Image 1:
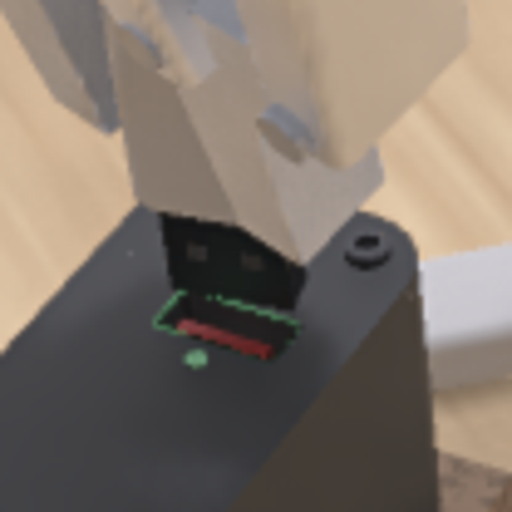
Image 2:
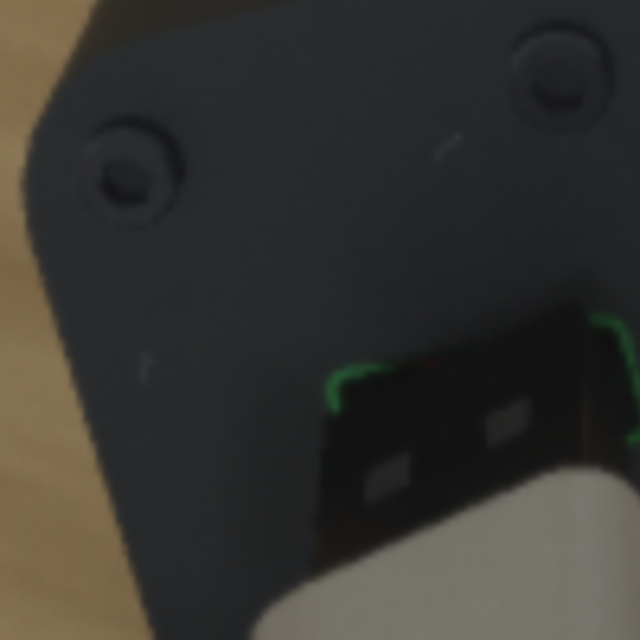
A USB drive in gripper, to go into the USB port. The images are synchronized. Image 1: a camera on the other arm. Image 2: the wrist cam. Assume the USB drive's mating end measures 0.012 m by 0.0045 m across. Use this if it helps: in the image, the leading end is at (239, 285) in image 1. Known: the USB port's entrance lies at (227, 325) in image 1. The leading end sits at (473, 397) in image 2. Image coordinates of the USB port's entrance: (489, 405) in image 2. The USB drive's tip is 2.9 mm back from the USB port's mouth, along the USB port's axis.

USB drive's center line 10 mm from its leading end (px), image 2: (473, 579)
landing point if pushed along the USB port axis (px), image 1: (243, 309)
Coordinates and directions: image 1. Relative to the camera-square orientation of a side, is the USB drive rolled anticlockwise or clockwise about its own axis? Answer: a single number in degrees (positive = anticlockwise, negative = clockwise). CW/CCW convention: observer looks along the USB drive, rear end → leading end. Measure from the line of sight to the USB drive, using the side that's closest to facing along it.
-25
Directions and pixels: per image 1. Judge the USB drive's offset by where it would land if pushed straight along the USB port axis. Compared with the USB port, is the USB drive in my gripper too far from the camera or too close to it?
It's too far from the camera.
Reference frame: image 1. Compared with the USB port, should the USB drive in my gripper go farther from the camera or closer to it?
It should go closer to the camera.
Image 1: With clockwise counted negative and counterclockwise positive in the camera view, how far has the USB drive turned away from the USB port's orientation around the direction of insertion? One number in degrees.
+11°
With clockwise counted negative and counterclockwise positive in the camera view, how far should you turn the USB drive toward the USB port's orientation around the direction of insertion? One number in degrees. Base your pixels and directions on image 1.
-11°
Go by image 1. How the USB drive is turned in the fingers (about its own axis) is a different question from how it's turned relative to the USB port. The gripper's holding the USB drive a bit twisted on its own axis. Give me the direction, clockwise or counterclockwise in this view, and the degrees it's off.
Counterclockwise, 27°
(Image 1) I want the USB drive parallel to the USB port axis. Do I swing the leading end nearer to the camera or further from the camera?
nearer
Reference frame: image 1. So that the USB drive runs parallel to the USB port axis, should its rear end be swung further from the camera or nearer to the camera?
further
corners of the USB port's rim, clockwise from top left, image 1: (184, 289), (301, 325), (272, 361), (154, 324)
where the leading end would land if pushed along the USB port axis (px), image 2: (479, 353)
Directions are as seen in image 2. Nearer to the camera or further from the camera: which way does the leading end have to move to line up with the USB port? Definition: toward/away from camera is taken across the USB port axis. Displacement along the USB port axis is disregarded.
further
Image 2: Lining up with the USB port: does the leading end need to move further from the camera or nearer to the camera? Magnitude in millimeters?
2.3 mm further
